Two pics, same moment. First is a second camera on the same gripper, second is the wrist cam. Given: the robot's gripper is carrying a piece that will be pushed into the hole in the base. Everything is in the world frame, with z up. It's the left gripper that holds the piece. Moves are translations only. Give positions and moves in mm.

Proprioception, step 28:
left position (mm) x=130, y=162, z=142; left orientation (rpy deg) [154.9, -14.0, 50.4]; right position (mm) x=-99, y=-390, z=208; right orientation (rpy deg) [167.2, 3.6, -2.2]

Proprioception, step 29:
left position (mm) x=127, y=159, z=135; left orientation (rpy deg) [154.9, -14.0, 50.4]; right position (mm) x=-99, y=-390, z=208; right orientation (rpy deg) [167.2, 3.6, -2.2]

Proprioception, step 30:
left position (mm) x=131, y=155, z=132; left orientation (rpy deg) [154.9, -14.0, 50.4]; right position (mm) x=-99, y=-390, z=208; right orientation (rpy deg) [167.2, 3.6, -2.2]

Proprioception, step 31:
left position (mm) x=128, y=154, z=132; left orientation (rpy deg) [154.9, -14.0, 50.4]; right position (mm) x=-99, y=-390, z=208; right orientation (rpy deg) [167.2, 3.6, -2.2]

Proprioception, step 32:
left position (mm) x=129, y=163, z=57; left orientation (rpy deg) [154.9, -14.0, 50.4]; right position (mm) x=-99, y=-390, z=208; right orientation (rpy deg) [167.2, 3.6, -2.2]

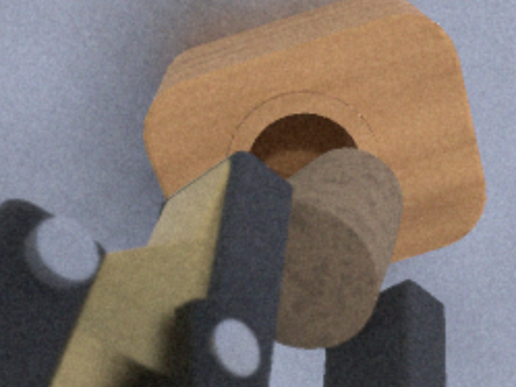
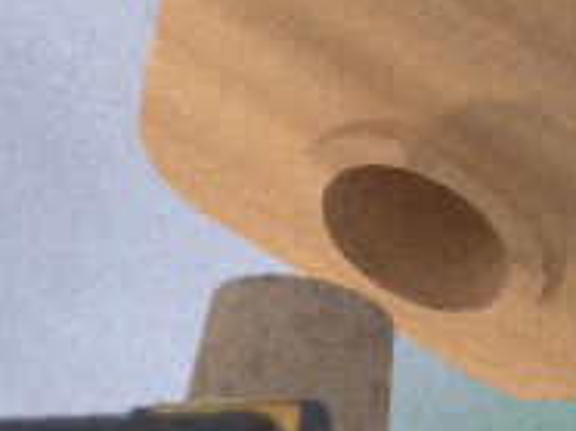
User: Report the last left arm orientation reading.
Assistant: [154.9, -14.0, 50.4]

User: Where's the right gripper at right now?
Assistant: x=-99, y=-390, z=208

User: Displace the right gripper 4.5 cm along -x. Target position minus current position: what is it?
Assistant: x=-45, y=0, z=0
